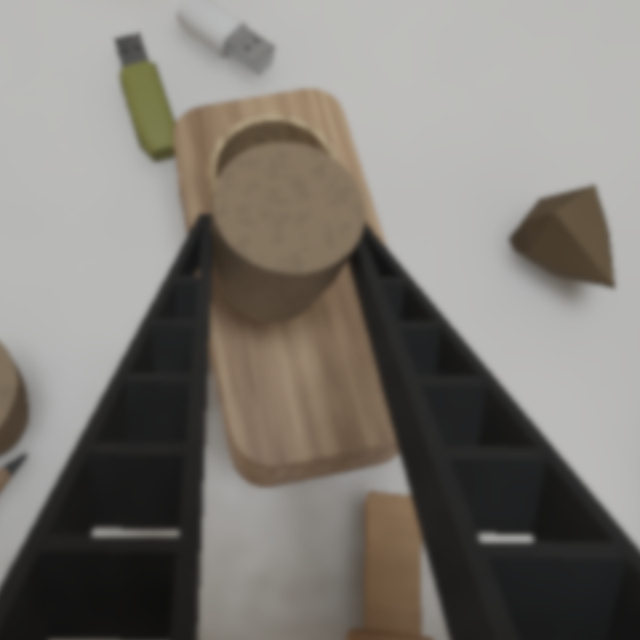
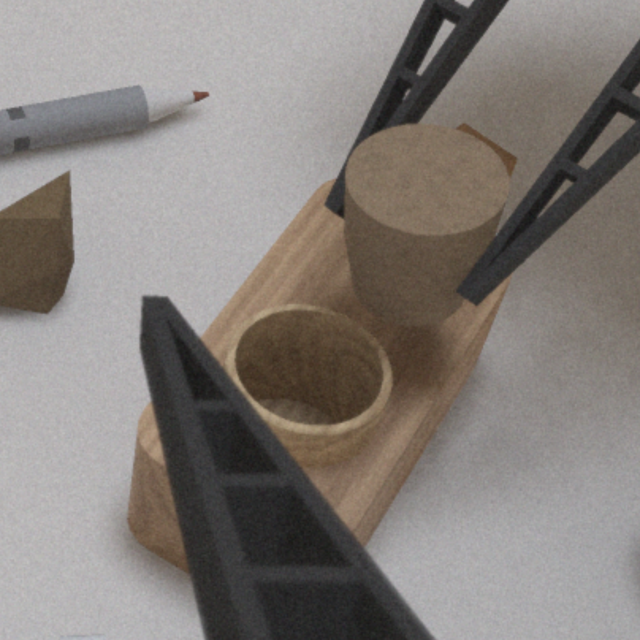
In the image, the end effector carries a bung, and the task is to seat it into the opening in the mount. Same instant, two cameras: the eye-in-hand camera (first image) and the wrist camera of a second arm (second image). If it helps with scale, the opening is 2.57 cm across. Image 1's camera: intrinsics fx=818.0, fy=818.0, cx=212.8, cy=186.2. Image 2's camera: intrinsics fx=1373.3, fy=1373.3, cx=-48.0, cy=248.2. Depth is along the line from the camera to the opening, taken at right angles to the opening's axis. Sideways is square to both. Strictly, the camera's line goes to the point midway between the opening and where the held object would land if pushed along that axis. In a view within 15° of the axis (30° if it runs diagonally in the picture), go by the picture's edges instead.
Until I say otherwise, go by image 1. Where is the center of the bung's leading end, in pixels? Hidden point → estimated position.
[270, 276]
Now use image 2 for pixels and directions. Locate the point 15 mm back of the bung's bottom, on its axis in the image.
[417, 228]
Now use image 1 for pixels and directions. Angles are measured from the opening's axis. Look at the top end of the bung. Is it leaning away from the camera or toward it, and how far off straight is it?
Away from the camera, 5 degrees
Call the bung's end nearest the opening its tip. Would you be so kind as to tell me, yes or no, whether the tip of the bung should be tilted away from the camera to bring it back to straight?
Yes
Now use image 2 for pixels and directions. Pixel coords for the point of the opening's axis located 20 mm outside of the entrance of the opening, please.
[327, 292]
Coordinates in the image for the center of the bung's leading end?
[408, 283]
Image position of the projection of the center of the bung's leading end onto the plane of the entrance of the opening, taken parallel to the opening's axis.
[405, 293]
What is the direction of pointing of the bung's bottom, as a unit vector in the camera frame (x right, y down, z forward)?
[0.14, 0.66, 0.73]
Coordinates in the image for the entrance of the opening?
[308, 365]
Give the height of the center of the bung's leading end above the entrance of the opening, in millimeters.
3
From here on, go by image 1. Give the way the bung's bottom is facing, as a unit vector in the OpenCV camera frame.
[-0.06, 0.54, 0.84]
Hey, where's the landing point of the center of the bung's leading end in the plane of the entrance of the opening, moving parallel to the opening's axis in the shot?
[269, 281]
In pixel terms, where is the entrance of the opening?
[274, 169]
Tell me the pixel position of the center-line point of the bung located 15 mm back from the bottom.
[279, 240]
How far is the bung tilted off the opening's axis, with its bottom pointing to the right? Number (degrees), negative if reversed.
-3
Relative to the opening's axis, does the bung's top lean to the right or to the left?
Right
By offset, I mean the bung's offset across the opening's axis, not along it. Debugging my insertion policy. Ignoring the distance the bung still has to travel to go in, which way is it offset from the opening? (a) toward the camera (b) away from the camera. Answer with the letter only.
a
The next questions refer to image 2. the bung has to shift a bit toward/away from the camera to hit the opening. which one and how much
toward, 23 mm
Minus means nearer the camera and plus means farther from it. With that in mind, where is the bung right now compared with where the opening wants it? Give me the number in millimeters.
+23 mm
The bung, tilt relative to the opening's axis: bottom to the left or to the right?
Right
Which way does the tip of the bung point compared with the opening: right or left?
Right
